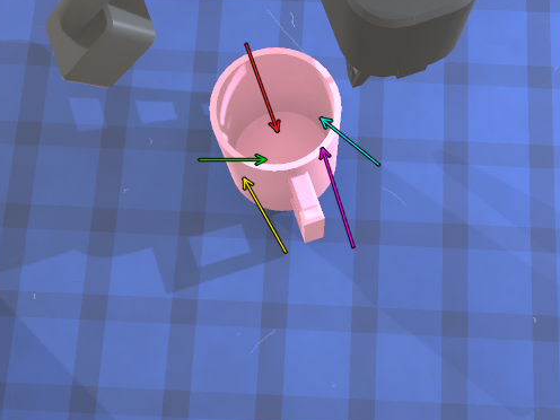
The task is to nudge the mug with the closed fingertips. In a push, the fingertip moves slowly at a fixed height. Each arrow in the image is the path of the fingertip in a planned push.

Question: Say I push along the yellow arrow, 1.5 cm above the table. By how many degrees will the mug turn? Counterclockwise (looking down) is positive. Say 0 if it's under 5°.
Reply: -27
